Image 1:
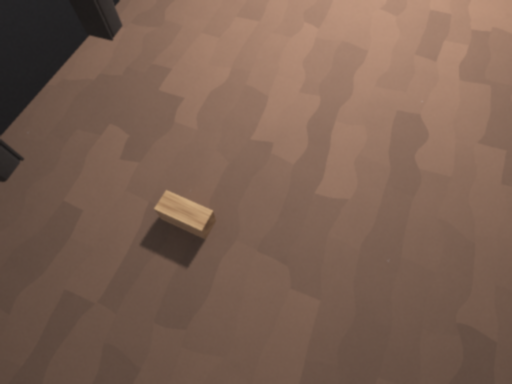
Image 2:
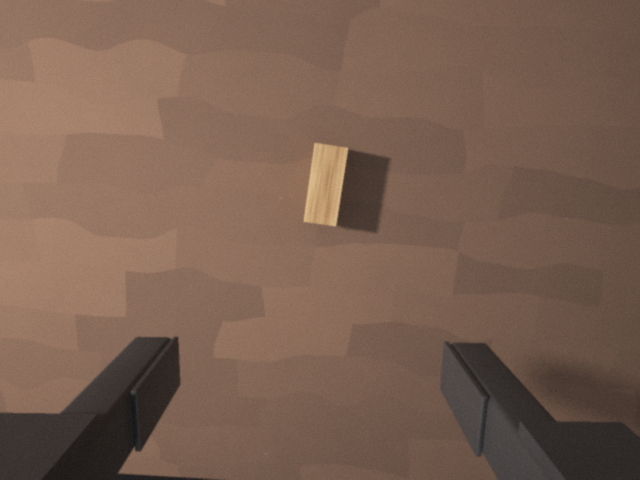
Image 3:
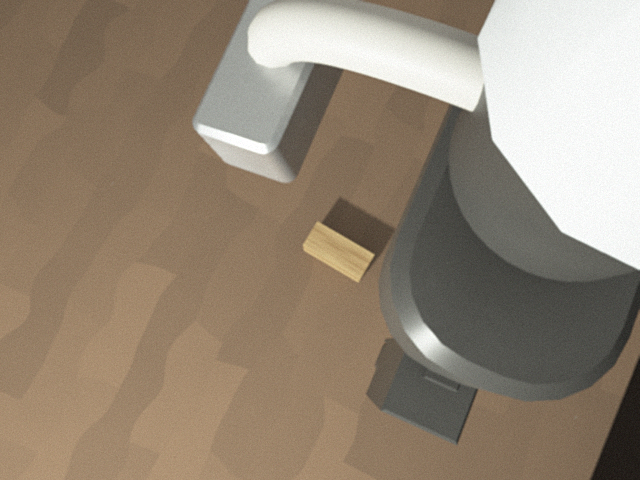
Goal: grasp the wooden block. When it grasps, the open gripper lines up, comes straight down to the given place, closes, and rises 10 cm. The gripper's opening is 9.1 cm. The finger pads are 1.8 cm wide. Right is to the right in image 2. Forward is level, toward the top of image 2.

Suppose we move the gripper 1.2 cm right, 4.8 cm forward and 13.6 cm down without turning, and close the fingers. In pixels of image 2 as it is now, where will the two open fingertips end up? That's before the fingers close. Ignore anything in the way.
(261, 190) and (402, 193)

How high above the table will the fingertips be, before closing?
1.0 cm

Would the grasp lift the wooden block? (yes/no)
yes

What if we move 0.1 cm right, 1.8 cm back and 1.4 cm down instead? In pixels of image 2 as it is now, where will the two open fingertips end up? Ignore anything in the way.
(197, 385) and (431, 389)

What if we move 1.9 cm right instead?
(235, 360) and (496, 364)
